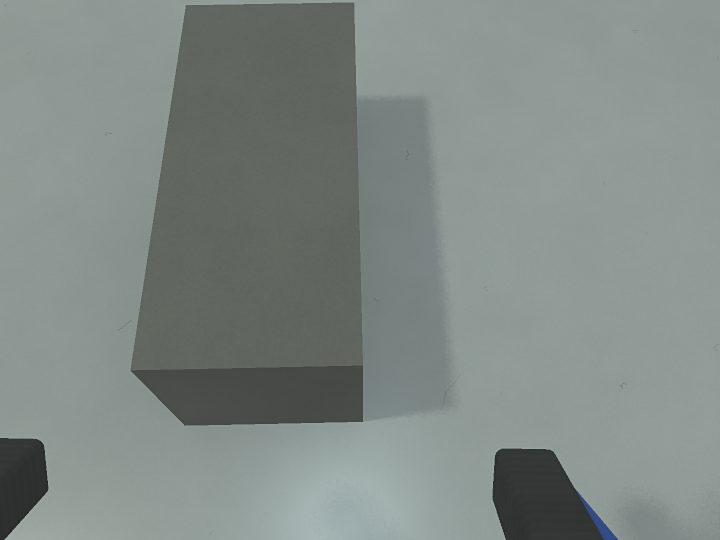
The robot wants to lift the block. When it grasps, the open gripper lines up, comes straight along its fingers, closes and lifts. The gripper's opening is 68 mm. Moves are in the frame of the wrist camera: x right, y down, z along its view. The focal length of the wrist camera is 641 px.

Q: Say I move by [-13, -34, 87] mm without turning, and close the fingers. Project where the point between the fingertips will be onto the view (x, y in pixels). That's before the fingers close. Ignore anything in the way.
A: [266, 257]

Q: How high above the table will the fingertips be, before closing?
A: 26 mm

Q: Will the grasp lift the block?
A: Yes.
